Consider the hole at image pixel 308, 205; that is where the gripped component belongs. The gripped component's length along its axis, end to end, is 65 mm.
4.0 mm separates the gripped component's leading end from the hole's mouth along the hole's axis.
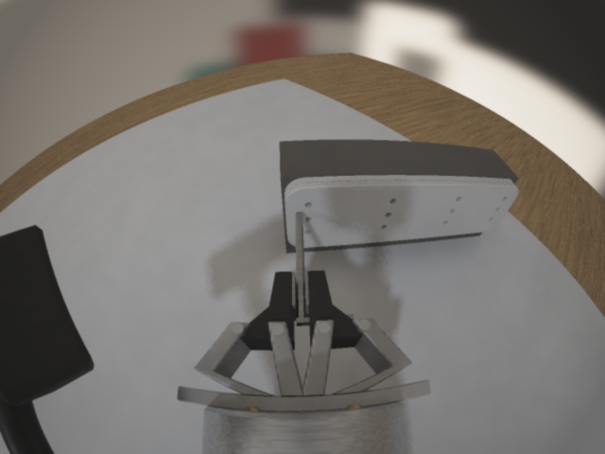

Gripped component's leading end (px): (299, 213)
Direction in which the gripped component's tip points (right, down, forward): [-0.02, -0.75, 0.66]
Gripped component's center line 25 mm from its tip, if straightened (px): (302, 249)
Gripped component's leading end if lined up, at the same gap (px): (309, 210)
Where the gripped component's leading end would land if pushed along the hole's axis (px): (298, 208)
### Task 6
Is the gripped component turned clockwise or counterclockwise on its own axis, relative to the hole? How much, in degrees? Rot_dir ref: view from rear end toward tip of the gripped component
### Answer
Hard to tell from this view: probably between 4° clockwise and 41° counterclockwise. A closer look or another angle would help.
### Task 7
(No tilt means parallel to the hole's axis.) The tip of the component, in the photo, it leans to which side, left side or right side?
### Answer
right
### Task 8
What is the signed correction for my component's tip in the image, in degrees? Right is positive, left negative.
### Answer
-3°
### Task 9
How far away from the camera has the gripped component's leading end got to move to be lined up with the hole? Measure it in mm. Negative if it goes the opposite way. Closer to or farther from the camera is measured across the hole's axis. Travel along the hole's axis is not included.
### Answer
-1.8
